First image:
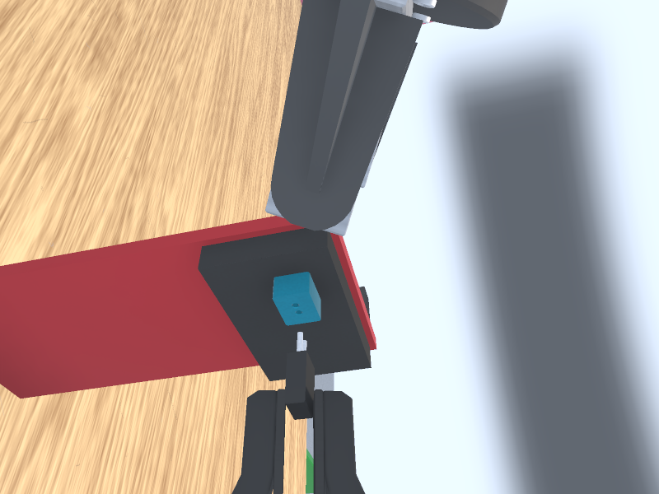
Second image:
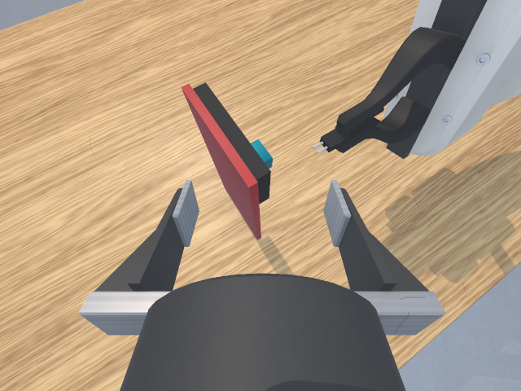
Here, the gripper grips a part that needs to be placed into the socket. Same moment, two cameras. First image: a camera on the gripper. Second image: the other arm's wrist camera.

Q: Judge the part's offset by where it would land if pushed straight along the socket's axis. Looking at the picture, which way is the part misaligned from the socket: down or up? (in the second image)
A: Down

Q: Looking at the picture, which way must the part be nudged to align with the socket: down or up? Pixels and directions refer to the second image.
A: Up

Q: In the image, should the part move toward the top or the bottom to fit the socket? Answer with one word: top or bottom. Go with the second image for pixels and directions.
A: top

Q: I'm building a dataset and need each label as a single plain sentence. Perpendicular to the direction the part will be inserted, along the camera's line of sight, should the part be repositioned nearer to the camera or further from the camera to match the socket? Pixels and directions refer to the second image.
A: It should be repositioned further from the camera.

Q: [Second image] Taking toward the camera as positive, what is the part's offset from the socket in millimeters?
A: 11.9 mm
